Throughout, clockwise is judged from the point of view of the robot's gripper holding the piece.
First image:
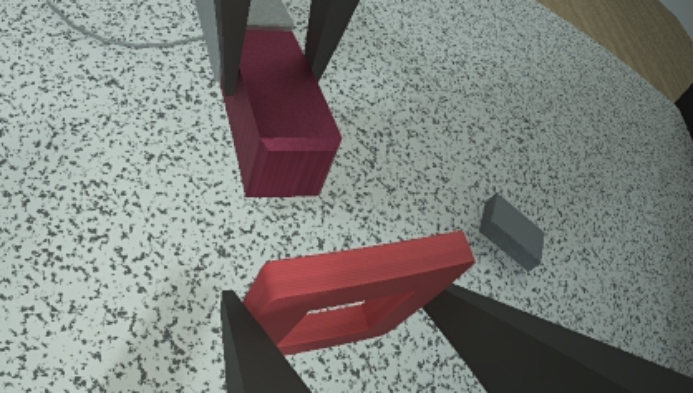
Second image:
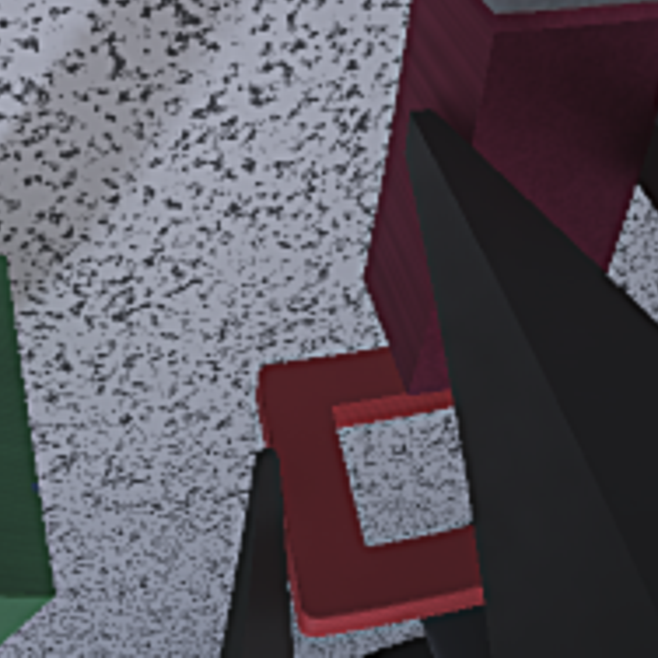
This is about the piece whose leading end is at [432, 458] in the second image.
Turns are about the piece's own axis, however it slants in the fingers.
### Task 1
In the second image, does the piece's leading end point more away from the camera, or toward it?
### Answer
Toward
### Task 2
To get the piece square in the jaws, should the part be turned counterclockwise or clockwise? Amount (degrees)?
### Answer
2° clockwise
